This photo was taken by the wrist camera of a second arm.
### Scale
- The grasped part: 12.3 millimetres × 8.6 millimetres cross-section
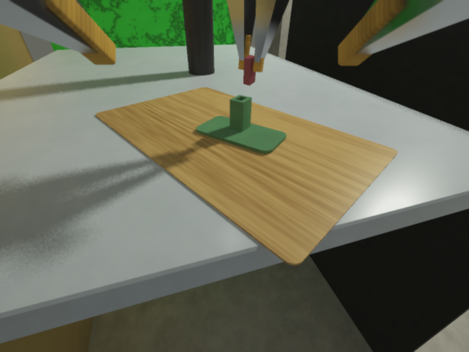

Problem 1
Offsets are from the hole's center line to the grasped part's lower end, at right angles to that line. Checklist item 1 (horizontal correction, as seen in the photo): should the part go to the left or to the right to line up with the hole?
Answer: Left
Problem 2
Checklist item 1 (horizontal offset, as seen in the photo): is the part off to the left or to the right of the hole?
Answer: Right
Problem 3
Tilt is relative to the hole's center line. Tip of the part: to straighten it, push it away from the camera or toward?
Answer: Toward
